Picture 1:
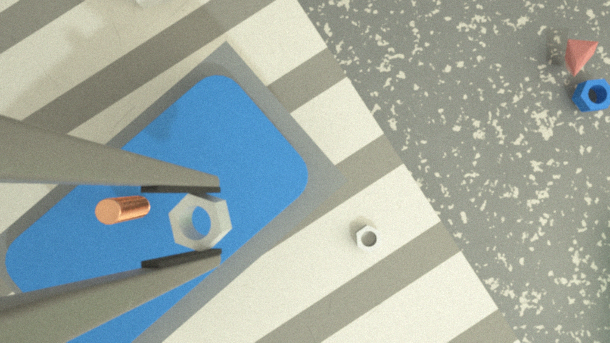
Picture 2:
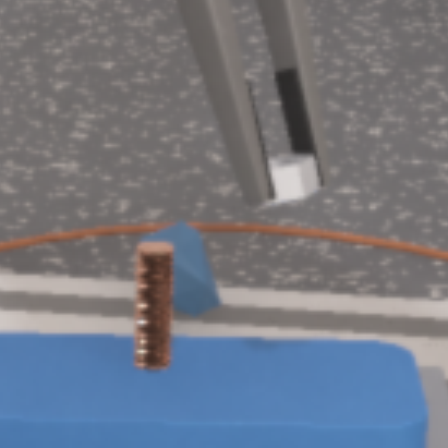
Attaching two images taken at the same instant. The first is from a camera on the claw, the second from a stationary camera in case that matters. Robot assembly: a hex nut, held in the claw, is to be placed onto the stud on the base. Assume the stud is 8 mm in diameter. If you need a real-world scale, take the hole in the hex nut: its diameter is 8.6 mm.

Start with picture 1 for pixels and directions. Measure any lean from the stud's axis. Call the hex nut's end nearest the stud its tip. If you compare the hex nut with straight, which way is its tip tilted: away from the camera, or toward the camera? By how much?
Toward the camera, 14 degrees
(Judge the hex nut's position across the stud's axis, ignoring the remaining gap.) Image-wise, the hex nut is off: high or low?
Low
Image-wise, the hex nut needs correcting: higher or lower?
Higher
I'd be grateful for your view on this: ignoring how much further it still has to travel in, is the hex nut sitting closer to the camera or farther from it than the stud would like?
closer
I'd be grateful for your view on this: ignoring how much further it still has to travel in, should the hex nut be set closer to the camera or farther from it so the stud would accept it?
farther
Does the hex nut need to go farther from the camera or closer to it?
Farther from the camera, by 32.4 mm.
